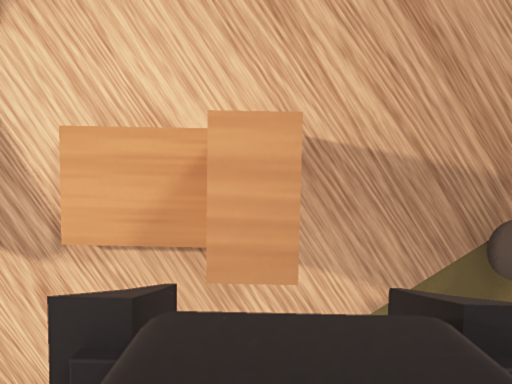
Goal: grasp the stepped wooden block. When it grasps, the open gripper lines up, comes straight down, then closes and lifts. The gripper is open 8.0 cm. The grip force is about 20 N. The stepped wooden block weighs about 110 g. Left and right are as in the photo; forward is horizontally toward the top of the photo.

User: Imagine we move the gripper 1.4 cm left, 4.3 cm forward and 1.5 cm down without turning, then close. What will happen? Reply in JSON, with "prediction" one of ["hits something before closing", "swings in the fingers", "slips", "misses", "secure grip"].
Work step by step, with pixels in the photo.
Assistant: Open fingertips: (151, 189) and (343, 193)
Their height above the table: 4.1 cm
Way in: clear.
The fingers overlap it by 2.6 cm from their tips.
Width at the pads: 3.1 cm
Once gripped, the pads press on it head-on.
Weight: about 110 g
Center of mass: (215, 190), 1.7 cm horizontally from the middle of where it's gripped
The pads can hold that.
Answer: {"prediction": "secure grip"}

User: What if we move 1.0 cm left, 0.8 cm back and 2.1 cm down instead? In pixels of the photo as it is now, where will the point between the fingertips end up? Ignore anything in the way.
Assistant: (255, 305)

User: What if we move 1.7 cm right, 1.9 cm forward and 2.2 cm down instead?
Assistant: (317, 244)
